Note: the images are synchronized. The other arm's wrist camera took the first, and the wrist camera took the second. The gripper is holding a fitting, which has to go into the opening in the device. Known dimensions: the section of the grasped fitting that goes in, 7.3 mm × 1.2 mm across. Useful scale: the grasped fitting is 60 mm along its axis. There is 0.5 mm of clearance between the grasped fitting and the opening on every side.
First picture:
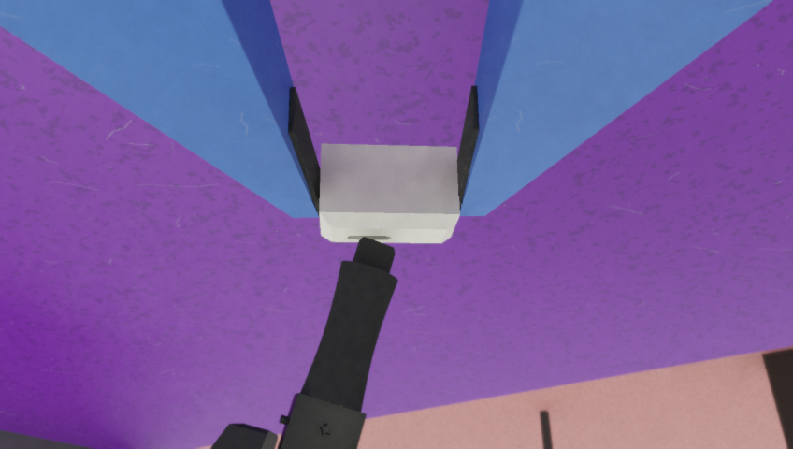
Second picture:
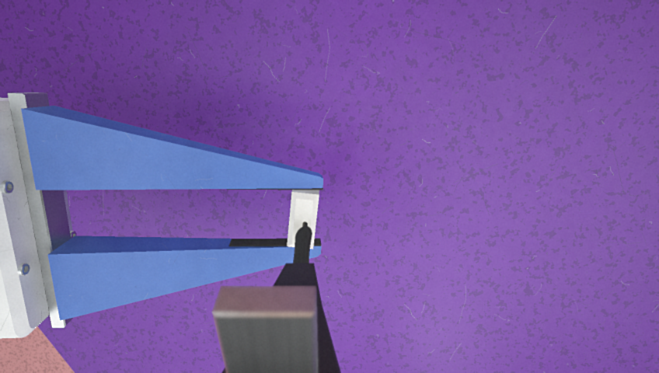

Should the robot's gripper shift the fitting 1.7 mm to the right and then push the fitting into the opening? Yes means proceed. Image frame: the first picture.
No. That move goes the wrong way. Swing the fitting's rear end 15.8° to the right, pivoting on its tip. Turn it 13.0° anticlockwise, as seen from its rear end. Move the fitting 1.7 mm to the left. Then guide it straight in.
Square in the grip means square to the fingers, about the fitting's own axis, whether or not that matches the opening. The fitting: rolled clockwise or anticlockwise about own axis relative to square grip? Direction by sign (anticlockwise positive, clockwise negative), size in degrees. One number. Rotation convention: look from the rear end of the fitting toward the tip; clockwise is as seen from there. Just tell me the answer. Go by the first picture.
-19.5
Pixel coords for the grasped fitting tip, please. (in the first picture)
(378, 242)
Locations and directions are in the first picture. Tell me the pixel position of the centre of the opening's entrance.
(369, 237)
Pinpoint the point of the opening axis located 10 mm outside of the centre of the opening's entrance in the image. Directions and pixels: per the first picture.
(369, 288)
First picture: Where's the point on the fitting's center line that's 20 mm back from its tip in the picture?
(348, 344)
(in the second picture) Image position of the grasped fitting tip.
(304, 227)
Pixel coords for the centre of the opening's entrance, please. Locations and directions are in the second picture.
(304, 230)
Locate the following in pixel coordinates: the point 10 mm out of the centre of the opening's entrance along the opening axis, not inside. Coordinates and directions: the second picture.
(303, 239)
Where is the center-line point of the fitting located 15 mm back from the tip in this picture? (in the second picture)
(302, 250)
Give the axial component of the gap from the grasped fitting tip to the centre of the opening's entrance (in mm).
1.0
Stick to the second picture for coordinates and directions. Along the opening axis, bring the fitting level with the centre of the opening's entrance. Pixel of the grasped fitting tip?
(304, 226)
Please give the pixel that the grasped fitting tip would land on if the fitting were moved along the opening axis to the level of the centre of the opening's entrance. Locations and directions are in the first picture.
(378, 237)
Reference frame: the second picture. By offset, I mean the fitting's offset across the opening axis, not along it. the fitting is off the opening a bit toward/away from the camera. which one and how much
toward, 1.7 mm
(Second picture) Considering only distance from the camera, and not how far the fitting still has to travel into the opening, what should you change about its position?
Move it farther from the camera
